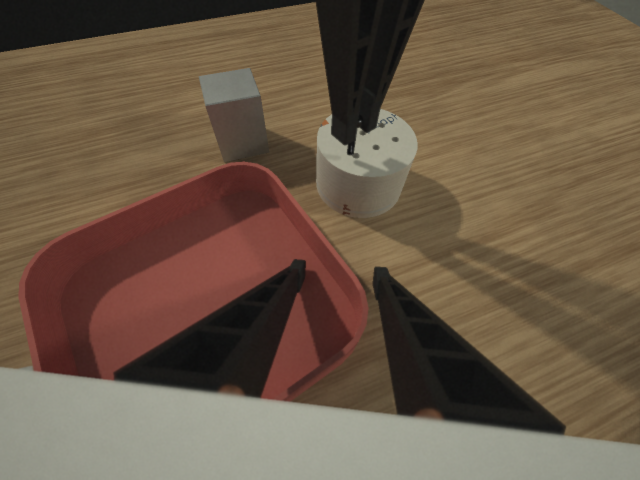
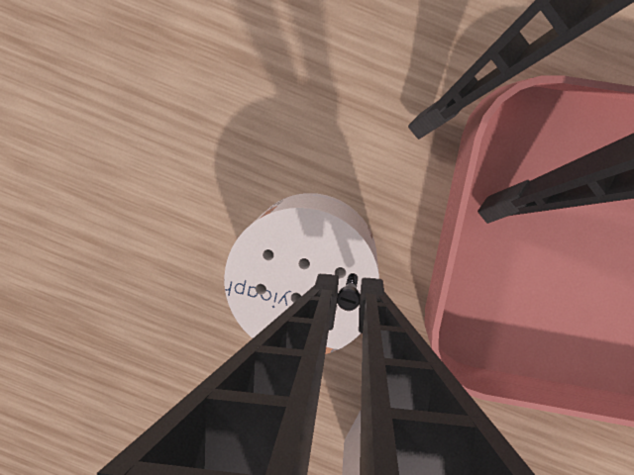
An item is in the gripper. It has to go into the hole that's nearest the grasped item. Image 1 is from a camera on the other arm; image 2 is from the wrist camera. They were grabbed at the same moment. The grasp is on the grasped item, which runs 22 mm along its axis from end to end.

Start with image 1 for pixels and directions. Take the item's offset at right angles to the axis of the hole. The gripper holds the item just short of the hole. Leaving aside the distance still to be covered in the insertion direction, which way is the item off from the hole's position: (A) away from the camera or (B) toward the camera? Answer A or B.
B
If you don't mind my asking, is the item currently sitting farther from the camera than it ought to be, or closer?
closer
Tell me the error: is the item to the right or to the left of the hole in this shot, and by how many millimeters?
To the left, 3.3 millimeters
